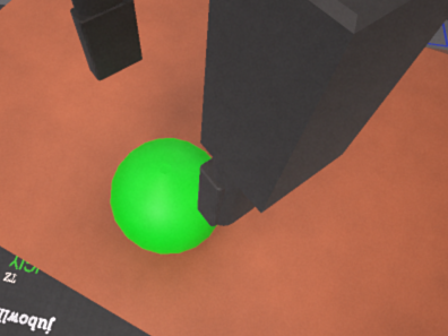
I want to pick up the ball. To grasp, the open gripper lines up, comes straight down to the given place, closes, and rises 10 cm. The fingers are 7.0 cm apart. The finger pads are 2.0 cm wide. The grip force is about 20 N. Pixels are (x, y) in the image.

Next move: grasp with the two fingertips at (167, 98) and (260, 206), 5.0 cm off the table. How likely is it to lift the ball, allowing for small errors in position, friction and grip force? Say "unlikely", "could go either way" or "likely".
unlikely
